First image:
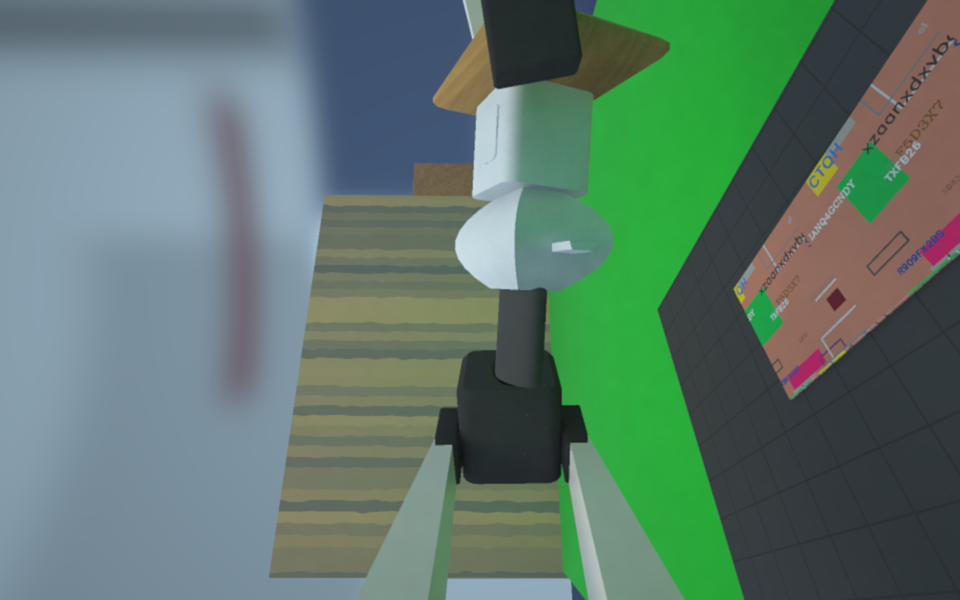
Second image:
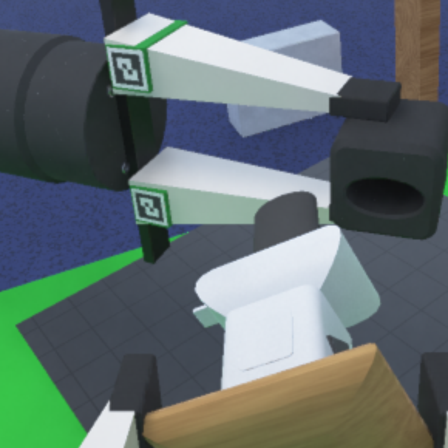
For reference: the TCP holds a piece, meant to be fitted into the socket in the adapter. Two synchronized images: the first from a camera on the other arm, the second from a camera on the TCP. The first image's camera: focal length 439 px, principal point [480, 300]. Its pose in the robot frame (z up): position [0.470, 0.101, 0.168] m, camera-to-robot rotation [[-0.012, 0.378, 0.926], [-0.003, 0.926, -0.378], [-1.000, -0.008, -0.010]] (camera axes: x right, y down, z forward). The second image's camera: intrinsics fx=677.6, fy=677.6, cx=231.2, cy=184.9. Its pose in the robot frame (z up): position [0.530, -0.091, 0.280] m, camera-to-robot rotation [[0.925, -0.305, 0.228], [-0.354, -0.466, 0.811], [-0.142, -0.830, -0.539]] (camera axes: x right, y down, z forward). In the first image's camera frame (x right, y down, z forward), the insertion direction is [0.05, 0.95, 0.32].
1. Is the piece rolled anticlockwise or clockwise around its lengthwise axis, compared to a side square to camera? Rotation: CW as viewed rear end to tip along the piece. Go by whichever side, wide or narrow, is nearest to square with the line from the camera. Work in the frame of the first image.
Anticlockwise
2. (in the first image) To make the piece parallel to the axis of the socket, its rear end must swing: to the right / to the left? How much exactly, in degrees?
Left, 5°
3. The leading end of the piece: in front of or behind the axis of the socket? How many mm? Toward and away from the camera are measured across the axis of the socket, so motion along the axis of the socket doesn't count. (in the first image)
In front, 29.2 mm
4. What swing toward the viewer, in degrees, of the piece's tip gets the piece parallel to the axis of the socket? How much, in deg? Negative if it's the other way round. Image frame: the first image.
-17
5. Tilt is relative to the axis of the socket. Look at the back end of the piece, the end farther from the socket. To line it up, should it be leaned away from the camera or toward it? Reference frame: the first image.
Toward it
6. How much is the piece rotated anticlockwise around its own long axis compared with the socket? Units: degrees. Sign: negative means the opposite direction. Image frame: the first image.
+24
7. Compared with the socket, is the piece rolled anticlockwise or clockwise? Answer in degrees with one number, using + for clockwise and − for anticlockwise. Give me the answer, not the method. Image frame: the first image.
-24
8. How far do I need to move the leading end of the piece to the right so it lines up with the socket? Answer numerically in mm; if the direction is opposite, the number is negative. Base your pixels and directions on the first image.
-1.3
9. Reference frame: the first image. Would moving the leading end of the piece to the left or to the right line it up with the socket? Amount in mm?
Left, 1.3 mm
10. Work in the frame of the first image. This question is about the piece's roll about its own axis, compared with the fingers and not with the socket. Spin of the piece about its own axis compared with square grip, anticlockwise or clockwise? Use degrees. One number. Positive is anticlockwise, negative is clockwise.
+25
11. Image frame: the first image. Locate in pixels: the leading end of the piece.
[517, 379]
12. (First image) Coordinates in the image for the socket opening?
[512, 367]
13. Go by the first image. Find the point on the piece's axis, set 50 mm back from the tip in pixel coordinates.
[527, 201]
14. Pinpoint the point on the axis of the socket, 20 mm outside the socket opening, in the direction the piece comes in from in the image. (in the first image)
[511, 313]
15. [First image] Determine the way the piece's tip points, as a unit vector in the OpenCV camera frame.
[-0.05, 1.00, 0.03]
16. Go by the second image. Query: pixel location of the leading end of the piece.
[285, 207]
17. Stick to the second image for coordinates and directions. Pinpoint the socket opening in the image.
[383, 198]
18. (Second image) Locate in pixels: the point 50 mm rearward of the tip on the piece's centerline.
[288, 325]
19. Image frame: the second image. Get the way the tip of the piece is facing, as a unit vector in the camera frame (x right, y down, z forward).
[0.04, -0.59, 0.81]
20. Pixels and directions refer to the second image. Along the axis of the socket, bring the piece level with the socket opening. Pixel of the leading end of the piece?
[294, 189]
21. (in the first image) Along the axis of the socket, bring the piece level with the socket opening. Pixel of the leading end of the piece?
[518, 414]
